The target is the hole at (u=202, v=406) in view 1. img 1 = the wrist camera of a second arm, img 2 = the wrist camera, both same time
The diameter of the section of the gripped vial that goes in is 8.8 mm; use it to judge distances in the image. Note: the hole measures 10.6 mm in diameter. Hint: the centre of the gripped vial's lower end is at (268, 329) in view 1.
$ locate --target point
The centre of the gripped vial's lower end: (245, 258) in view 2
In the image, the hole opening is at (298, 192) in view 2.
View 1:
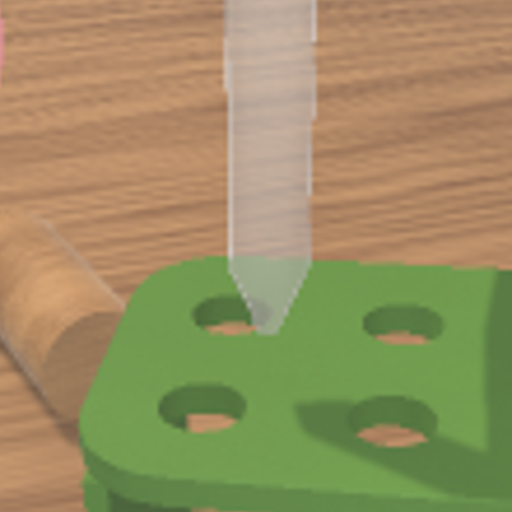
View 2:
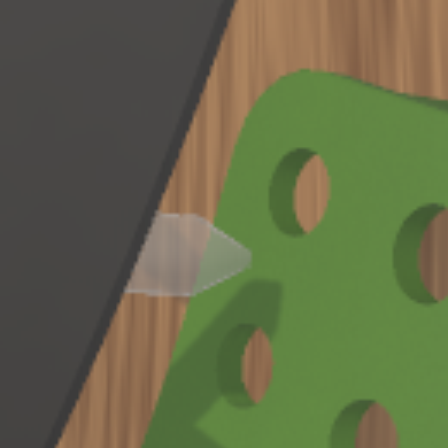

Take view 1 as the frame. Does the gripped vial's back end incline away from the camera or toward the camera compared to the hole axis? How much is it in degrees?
Toward, 1.1°
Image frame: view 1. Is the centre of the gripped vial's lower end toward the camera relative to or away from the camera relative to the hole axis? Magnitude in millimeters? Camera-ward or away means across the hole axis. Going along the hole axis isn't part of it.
Away, 2.5 mm
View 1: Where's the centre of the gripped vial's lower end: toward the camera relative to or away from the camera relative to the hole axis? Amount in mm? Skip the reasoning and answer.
Away, 2.5 mm
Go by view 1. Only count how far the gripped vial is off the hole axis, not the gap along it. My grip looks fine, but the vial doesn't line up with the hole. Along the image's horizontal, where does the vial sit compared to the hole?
To the right of it.
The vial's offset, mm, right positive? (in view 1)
7.9 mm
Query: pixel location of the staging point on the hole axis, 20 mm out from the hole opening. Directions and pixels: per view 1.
(196, 251)
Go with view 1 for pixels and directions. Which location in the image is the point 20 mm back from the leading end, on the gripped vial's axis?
(269, 163)
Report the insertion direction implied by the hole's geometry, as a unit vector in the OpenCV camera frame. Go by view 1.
[0.04, 0.77, 0.64]
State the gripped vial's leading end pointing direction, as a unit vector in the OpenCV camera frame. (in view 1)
[0.03, 0.76, 0.65]
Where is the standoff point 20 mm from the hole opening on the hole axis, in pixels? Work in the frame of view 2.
(166, 179)
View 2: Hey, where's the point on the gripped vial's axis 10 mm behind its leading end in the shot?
(175, 254)
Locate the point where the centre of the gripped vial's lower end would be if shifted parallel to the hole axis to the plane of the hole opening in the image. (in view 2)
(300, 261)
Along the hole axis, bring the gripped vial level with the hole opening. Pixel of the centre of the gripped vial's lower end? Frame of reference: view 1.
(268, 393)
